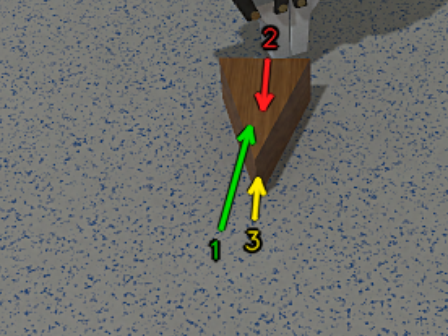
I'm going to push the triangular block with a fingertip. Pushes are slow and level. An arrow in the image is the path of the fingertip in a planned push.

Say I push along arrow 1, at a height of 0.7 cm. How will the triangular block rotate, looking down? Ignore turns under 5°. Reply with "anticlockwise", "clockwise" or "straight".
anticlockwise
